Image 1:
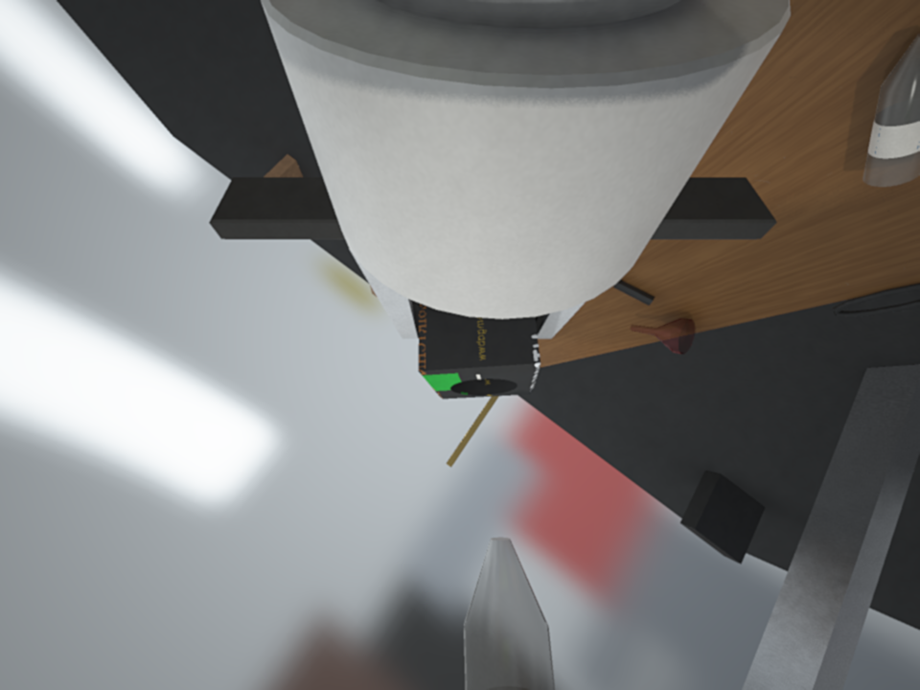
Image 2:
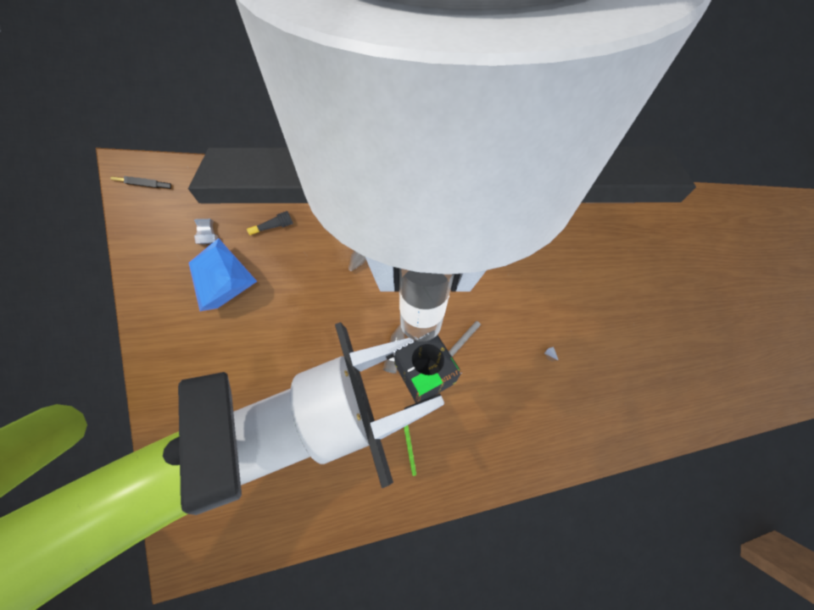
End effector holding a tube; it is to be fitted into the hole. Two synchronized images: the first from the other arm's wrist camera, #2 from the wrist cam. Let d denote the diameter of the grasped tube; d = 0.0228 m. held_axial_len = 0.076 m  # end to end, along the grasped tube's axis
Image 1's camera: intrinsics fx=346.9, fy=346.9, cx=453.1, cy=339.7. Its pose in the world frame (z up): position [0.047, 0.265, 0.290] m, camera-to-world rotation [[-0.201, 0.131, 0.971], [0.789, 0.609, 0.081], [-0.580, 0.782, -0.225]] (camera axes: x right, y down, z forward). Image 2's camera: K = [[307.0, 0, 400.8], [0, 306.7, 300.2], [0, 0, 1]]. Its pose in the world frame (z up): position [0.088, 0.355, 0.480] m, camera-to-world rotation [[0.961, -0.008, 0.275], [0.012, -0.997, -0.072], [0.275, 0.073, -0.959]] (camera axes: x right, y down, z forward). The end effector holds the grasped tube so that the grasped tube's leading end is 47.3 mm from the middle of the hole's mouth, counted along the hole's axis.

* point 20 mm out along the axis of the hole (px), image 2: (429, 349)
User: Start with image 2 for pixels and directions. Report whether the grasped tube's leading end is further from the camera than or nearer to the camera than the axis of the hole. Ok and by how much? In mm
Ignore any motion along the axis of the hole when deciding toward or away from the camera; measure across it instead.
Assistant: nearer, 3.1 mm
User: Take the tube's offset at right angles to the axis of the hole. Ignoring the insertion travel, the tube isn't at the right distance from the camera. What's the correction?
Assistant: Move it farther from the camera.
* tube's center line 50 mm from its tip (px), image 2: (423, 295)
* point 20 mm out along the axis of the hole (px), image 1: (486, 444)
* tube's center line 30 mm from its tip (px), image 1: (508, 670)
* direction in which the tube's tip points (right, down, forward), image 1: [-0.02, -0.93, 0.37]
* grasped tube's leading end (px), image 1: (500, 538)
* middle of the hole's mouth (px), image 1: (483, 387)
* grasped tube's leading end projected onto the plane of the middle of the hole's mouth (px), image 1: (490, 381)
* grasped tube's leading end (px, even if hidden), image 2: (419, 336)
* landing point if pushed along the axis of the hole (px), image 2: (416, 361)
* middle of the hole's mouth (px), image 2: (428, 359)
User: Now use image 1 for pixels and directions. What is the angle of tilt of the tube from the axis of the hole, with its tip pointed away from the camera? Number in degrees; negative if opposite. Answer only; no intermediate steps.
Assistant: 0
